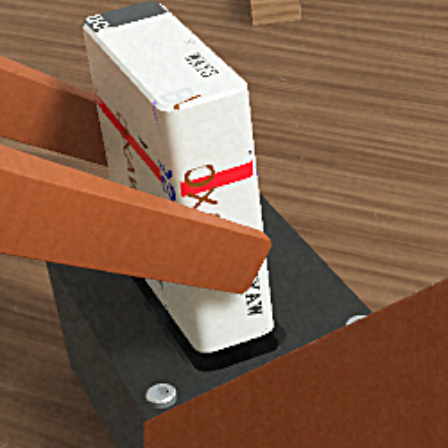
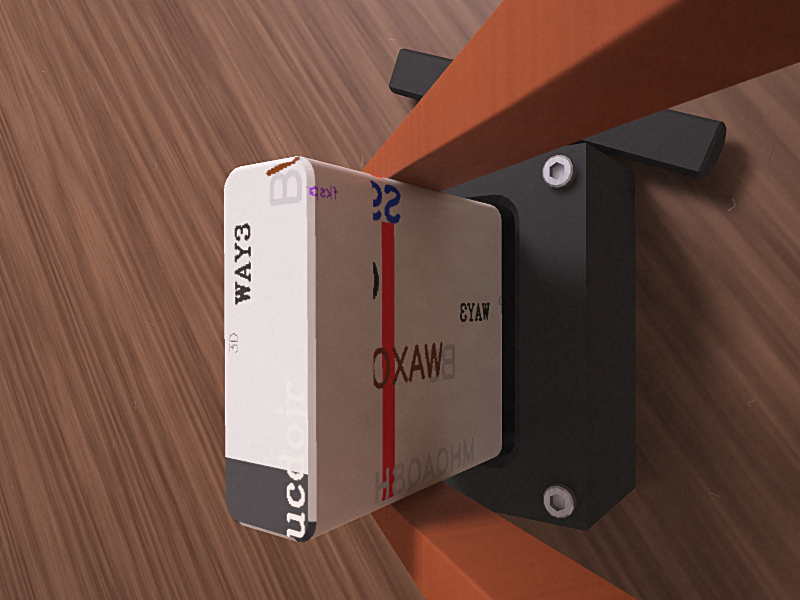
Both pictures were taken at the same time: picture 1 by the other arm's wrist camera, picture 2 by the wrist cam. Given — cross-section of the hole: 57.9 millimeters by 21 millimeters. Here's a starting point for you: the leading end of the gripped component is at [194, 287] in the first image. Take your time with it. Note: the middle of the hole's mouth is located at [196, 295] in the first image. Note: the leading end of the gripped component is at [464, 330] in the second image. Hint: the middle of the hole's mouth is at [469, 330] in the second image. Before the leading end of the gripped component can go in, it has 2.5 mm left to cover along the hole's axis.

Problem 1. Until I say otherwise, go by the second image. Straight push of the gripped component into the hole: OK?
Yes. It's lined up and straight, so push it straight in.
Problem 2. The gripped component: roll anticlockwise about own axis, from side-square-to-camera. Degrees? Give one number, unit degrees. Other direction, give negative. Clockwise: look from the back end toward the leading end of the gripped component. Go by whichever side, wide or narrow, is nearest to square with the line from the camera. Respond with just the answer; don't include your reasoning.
-5.8
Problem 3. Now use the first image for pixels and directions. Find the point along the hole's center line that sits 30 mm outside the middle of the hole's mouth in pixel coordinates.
[179, 188]
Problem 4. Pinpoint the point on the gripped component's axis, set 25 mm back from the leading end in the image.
[181, 197]
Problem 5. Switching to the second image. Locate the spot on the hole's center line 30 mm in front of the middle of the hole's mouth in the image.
[395, 336]
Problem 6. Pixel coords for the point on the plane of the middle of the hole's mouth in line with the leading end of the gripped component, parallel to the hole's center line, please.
[469, 330]
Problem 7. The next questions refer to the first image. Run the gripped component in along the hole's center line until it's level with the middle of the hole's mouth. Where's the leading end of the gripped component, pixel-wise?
[196, 295]
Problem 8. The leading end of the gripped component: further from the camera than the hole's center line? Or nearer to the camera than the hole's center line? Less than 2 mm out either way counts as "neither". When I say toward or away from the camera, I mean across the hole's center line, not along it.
neither
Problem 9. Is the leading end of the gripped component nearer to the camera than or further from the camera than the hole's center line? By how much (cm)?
0.0 cm
